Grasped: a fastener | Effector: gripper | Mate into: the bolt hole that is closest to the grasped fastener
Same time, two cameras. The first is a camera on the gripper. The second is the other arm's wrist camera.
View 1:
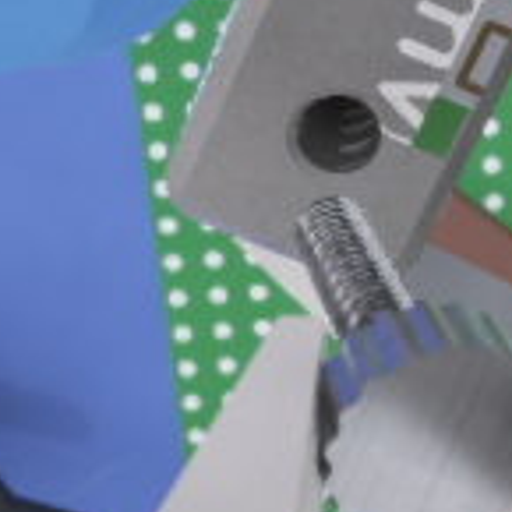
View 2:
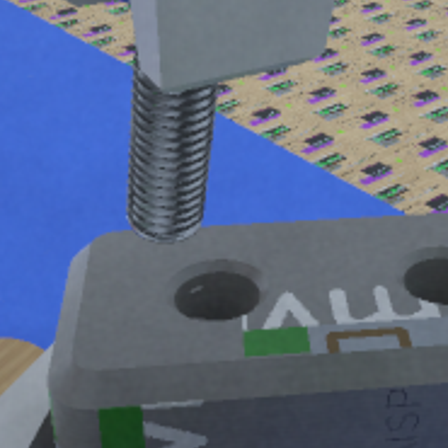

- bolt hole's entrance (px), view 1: (338, 138)
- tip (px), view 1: (330, 228)
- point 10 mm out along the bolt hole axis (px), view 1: (330, 192)
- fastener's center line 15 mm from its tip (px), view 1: (380, 327)
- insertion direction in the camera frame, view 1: [-0.05, -0.30, 0.95]
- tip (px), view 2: (165, 216)
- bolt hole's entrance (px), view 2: (217, 288)
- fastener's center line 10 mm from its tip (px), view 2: (172, 119)
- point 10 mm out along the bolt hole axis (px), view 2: (212, 182)
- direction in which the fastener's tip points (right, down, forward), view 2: [-0.17, 0.77, 0.62]
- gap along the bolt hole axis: 8.0 mm
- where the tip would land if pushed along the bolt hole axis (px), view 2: (170, 302)
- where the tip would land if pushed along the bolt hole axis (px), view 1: (336, 182)
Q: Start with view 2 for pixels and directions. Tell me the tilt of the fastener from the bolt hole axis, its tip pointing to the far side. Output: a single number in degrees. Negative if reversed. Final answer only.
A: 16
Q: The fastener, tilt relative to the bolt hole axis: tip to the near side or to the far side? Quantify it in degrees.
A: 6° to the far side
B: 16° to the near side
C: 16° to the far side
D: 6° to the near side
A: C
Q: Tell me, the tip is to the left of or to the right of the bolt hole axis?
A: left
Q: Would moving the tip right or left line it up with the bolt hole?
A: right
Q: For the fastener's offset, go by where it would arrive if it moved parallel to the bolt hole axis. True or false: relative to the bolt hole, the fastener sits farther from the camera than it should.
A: False
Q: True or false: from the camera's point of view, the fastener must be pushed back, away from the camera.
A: True
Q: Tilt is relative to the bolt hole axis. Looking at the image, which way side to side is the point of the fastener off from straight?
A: Left
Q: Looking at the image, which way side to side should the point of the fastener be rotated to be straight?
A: Right
